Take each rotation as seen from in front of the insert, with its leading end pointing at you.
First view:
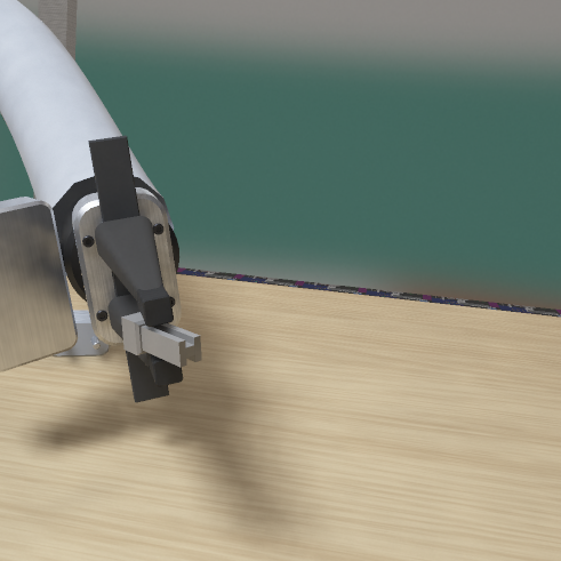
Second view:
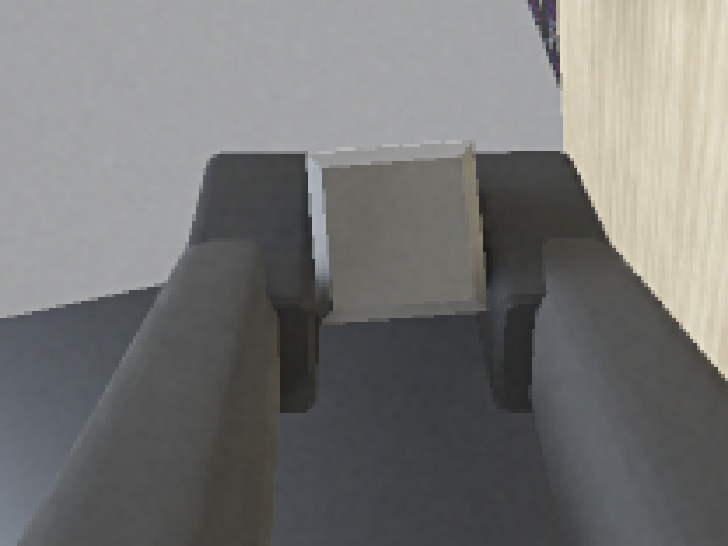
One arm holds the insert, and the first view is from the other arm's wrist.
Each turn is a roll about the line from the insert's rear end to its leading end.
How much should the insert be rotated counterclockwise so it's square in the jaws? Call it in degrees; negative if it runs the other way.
4

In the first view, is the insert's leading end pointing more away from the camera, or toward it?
toward
